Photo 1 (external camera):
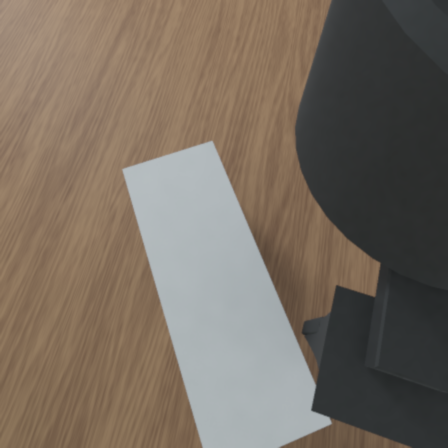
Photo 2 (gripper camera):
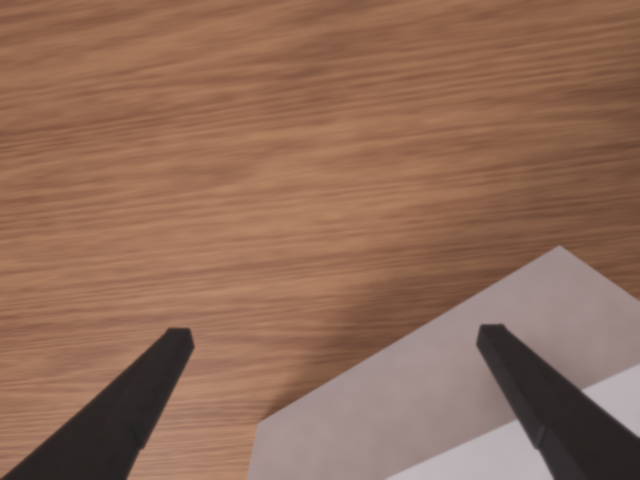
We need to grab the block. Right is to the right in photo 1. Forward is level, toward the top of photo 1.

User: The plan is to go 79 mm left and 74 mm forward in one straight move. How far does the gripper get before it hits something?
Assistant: About 10 mm
